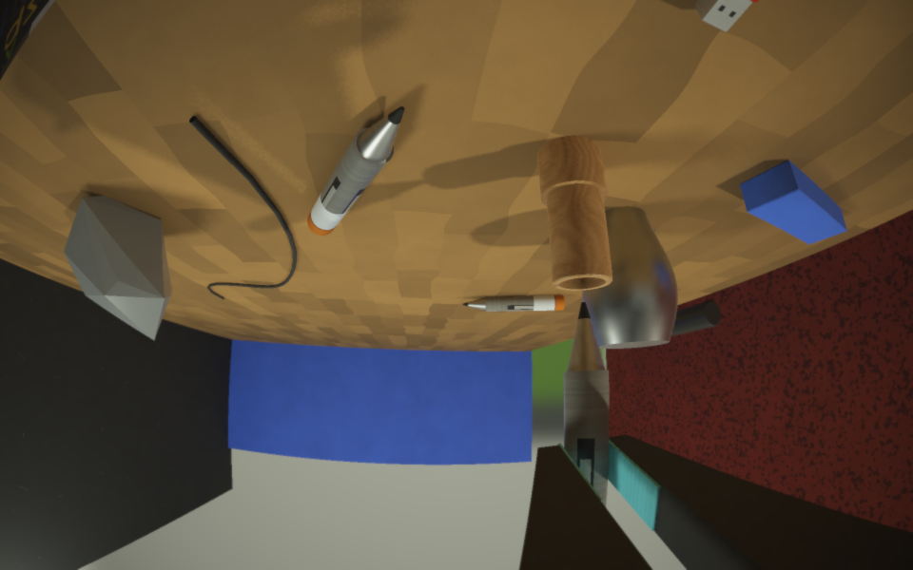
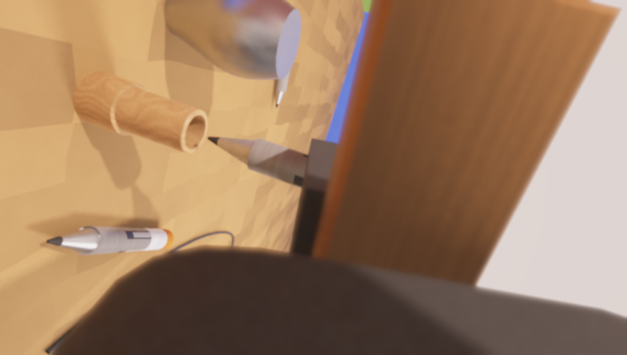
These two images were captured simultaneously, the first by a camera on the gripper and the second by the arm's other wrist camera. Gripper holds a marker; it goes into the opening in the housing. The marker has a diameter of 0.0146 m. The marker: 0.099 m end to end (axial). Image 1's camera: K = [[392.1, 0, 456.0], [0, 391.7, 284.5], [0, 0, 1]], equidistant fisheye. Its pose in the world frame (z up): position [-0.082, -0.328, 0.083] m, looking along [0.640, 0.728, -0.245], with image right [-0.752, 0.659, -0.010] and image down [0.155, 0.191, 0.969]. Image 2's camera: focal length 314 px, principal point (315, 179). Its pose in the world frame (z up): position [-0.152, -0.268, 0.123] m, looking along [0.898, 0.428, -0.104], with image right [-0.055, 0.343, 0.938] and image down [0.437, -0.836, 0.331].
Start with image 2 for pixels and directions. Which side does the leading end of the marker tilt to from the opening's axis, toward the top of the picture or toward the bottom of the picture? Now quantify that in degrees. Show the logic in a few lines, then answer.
Leading end at (208, 137)
30 mm back along its center line: (270, 159)
If it were straight, that would be at (270, 159)
The difference has a component of 0.3 px toward the top of the picture
At about 2.3 px/mm, that's 0.3 / 2.3 = 0.1 mm
Its tail end leans asin(0.1 / 30) = 0° that way
So: 0°
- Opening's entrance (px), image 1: (582, 283)
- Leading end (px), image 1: (583, 302)
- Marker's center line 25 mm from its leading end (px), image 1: (586, 378)
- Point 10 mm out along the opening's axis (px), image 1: (584, 313)
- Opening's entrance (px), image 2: (195, 132)
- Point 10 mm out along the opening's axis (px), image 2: (215, 139)
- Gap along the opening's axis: 6.5 mm
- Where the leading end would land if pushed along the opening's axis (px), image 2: (195, 133)
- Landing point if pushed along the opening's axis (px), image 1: (582, 283)
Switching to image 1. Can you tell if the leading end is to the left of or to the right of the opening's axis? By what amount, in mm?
0.1 mm left
